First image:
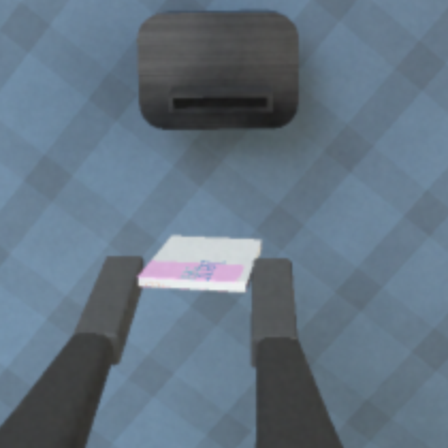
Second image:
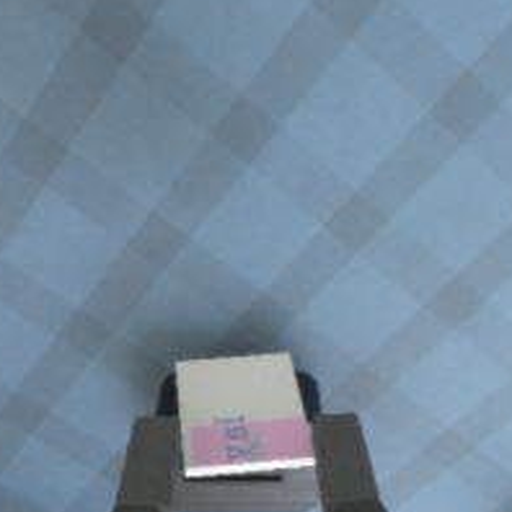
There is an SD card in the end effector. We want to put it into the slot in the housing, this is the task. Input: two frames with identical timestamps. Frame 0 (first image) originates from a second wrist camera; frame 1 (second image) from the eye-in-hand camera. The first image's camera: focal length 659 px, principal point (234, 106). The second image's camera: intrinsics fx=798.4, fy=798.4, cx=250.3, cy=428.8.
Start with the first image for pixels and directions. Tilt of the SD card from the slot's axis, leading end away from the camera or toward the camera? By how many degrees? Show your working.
If it were straight, the SD card would be seen about 22° from end-on
It's seen about 19° from end-on
Its tail end leans 22 - 19 = 3° toward the camera, so its leading end points away from the camera
Final answer: 3 degrees away

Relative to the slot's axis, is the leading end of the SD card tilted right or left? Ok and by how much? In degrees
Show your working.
Leading end at (216, 241)
30 mm back along its center line: (193, 281)
If it were straight, that would be at (212, 293)
The difference has a component of 20.3 px left
At about 4.56 px/mm, that's 20.3 / 4.56 = 4.5 mm
Its tail end leans asin(4.5 / 30) = 9° that way, so its leading end points right
Final answer: 9 degrees right

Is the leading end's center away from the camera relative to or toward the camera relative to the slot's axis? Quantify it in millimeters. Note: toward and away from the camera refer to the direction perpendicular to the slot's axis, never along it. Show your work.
The first image: leading end at (216, 241), slot at (220, 102)
The second image: leading end at (232, 360), slot at (232, 478)
Let g be the gap along the axis, d the offset away from the first image's camera, and s the offset to the right in the first image
s ≈ 2.0 mm
In the first image it looks 36.5 mm out along the axis: 0.17 g + 0.98 d - 0.03 s = 36.5
In the second image it looks -24.9 mm out along the axis: 0.66 g - 0.75 d - 0.01 s = -24.9
Solving: g = 3.9 mm, d = 36.6 mm
Final answer: 36.6 mm away
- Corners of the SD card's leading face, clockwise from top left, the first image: (172, 235), (261, 239), (261, 247), (172, 243)
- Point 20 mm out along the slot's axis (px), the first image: (218, 117)
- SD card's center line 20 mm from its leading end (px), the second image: (243, 423)
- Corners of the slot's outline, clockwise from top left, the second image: (181, 474), (282, 474), (282, 482), (182, 482)
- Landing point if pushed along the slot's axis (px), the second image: (233, 351)
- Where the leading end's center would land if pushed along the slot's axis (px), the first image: (216, 236)

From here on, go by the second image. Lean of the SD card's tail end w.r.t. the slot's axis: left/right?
Right

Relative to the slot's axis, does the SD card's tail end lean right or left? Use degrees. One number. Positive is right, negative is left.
9

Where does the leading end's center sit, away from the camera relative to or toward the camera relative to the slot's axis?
Toward

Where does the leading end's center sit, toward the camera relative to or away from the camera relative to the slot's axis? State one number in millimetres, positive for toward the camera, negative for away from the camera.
36.5
